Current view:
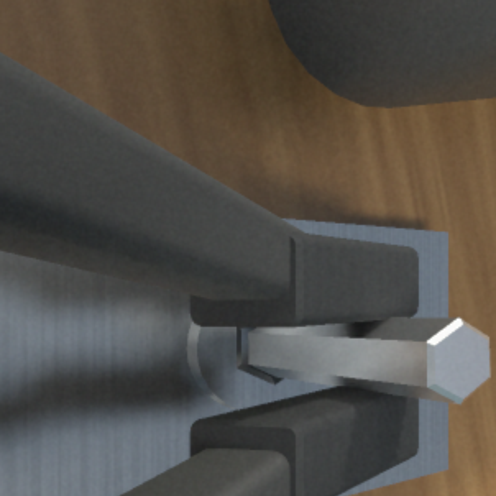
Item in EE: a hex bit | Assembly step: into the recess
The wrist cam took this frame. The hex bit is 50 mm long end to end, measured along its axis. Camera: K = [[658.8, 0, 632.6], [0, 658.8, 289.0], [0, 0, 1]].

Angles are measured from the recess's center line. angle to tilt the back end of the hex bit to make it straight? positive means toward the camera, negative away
-2°
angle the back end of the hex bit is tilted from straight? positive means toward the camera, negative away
+2°
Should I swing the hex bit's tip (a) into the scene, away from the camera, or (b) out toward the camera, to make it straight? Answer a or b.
b
